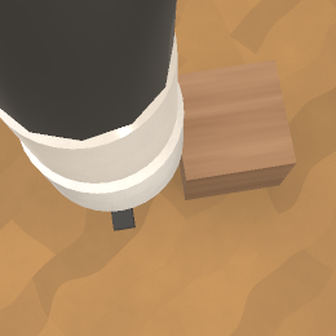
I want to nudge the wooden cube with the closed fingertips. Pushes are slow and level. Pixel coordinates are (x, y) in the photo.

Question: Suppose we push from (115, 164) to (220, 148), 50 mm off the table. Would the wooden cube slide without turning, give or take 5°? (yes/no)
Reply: no
